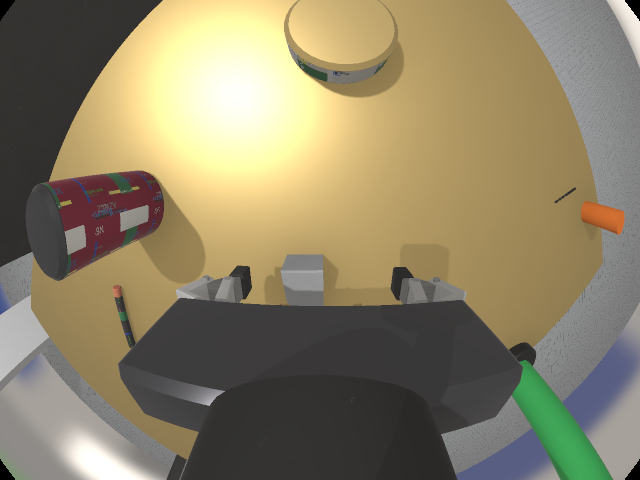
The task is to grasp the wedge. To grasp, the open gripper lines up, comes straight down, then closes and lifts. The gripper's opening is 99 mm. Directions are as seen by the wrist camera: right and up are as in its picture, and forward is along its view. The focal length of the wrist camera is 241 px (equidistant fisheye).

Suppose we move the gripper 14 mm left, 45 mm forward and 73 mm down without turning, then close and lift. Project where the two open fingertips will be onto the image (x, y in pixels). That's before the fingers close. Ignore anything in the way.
(254, 345) and (359, 347)

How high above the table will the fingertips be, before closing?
25 mm

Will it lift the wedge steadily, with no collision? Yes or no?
No

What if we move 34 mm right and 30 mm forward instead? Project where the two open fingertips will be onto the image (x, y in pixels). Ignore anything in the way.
(302, 272) and (418, 271)

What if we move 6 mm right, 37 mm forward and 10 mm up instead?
(270, 259) and (386, 260)

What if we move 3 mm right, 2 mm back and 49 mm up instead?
(254, 208) and (396, 209)

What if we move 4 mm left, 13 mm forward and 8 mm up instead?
(250, 265) and (382, 266)
